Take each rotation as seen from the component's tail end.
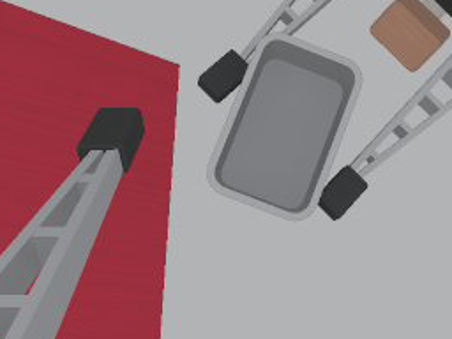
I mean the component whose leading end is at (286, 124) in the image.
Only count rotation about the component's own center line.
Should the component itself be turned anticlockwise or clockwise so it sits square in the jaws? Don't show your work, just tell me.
anticlockwise
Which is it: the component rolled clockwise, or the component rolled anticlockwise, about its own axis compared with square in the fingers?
clockwise
